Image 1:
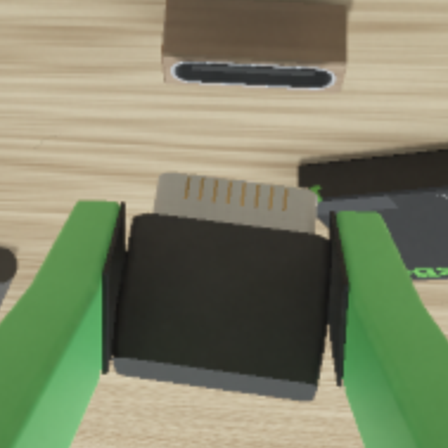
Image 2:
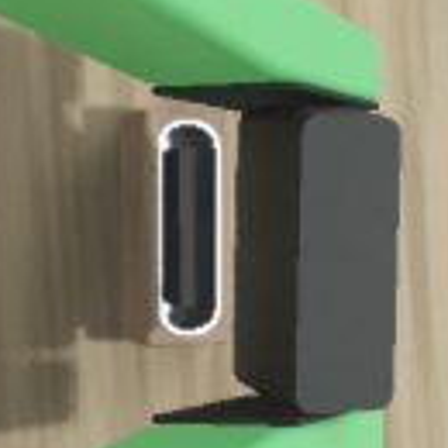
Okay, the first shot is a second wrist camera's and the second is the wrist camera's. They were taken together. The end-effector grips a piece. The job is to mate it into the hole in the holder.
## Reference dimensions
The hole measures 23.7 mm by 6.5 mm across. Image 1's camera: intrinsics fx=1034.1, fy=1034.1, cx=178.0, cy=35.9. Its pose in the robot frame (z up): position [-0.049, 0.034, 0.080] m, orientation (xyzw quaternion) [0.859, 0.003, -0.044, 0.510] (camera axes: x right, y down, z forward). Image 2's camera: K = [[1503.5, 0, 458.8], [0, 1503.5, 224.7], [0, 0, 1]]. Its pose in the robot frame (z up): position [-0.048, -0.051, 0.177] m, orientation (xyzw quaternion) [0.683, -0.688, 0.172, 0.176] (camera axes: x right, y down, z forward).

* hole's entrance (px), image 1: (252, 75)
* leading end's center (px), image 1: (237, 187)
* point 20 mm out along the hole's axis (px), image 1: (246, 202)
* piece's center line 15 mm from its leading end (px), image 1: (225, 287)
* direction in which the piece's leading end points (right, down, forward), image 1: [0.14, -0.83, 0.53]
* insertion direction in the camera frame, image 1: [0.08, -0.88, 0.48]
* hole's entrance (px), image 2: (189, 227)
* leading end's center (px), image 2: (259, 241)
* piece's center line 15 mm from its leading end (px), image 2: (304, 253)
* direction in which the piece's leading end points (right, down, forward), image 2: [-0.41, -0.07, 0.91]
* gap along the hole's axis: 17.2 mm
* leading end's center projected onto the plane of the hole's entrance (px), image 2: (206, 239)
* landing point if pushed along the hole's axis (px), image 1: (243, 80)
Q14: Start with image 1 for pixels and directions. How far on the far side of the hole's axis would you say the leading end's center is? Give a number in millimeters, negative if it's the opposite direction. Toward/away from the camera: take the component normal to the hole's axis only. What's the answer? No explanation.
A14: 2.0
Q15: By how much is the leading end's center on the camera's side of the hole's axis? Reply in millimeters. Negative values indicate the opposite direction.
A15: -2.0
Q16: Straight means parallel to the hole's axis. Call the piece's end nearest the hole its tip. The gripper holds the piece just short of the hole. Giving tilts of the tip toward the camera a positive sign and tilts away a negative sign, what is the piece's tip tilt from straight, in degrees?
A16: -4°
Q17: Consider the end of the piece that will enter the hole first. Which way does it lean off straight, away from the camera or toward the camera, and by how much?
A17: Away from the camera, 4°
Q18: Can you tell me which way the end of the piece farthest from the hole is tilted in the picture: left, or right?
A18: Left
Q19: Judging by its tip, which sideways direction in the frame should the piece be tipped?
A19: Left
